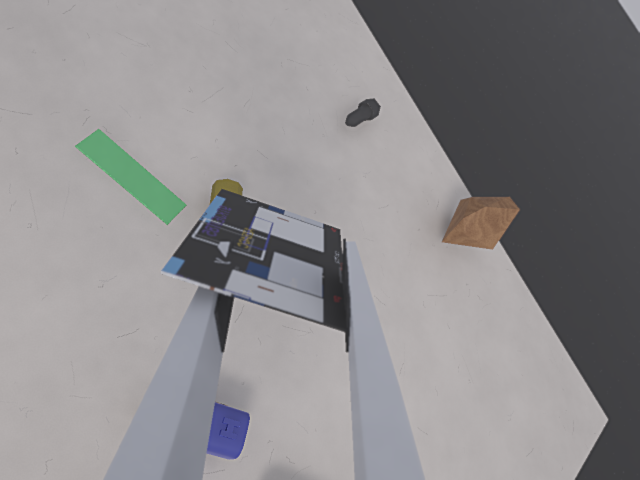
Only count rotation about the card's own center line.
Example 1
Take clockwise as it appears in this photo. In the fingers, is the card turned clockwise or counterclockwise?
clockwise
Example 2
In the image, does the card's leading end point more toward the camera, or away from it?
away
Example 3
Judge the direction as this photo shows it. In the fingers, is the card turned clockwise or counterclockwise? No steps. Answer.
clockwise
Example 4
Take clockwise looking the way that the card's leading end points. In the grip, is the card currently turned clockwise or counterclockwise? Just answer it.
clockwise
